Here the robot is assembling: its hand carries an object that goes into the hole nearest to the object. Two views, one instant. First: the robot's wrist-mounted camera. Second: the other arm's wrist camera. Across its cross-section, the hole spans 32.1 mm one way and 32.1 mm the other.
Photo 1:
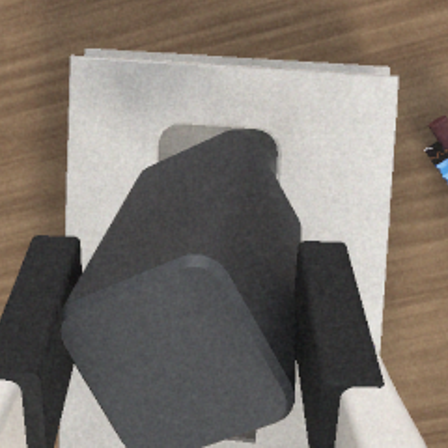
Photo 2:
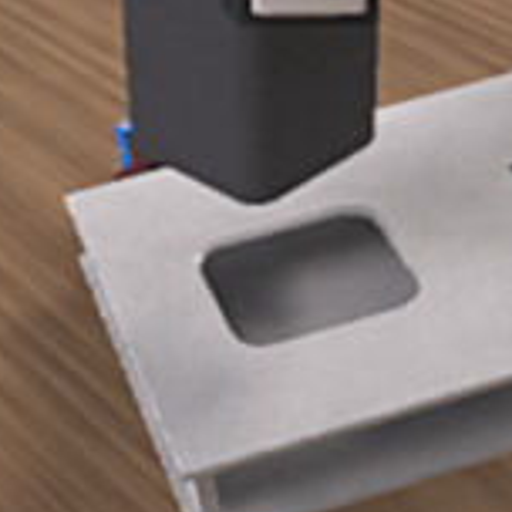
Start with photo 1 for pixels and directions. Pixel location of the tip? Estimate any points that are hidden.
[218, 204]
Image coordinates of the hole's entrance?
[215, 186]
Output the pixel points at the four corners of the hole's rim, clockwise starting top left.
[158, 122], [279, 131], [272, 249], [153, 239]
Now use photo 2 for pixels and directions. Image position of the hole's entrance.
[306, 271]
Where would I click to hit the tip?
[252, 144]
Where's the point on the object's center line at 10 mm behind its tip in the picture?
[252, 88]
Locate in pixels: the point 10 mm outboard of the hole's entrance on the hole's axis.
[299, 221]
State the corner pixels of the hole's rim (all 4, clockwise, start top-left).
[190, 250], [364, 200], [431, 294], [241, 350]
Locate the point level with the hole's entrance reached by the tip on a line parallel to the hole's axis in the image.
[273, 271]
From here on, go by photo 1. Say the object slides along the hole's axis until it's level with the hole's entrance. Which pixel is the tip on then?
[227, 169]
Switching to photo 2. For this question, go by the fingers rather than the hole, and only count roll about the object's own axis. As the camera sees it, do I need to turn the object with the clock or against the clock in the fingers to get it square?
with
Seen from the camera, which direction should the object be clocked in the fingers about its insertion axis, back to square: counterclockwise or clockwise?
clockwise
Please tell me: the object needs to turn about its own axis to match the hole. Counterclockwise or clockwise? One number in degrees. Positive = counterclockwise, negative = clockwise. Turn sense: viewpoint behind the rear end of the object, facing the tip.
-30
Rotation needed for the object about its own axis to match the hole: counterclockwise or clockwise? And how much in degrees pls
30° clockwise
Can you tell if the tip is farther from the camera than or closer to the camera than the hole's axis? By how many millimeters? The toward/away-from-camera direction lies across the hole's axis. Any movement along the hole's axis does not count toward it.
2 mm farther
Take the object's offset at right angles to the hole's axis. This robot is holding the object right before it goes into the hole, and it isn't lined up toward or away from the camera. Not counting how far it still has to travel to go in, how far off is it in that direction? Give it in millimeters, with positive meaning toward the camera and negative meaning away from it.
-2 mm
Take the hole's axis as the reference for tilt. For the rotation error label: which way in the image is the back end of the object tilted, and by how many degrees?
Right, 8°
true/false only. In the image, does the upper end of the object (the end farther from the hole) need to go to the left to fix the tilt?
true
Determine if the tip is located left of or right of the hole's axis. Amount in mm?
5 mm left
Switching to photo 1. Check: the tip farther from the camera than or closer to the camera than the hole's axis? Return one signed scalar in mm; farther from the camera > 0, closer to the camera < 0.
-5
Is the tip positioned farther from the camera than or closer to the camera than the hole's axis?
Closer
